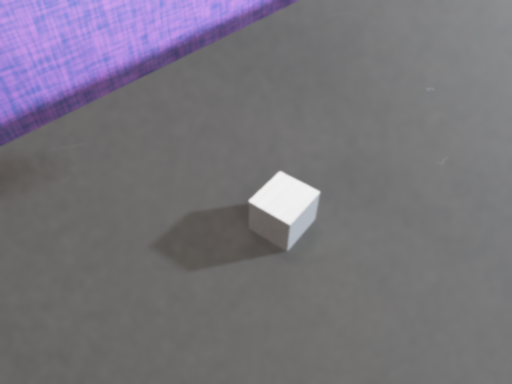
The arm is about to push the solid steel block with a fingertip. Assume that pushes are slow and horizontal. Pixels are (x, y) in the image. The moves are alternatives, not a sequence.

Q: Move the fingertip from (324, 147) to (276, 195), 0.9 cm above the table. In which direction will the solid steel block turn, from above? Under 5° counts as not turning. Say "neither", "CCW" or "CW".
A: CCW

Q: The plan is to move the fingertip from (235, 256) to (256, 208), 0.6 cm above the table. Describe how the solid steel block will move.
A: It slides, and turns clockwise by about 30° (seen from above).

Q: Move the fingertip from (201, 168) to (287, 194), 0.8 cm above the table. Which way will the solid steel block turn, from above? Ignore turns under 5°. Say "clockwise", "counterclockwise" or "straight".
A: clockwise
